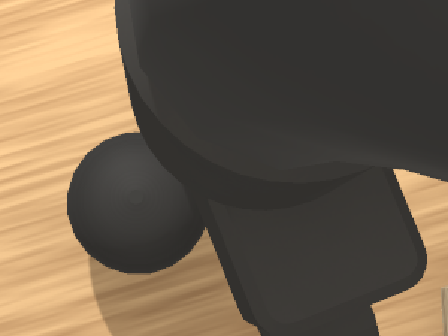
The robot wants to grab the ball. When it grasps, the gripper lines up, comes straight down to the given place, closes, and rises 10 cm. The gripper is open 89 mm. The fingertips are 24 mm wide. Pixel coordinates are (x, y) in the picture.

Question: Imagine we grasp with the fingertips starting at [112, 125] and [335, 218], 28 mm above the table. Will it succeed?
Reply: No
